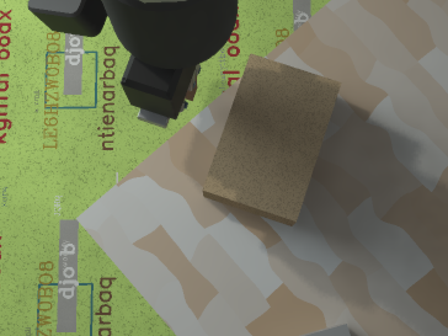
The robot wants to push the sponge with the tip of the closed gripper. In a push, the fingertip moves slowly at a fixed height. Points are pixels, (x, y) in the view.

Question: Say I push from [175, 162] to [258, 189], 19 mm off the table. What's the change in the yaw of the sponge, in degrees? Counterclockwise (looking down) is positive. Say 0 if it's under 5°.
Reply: 28
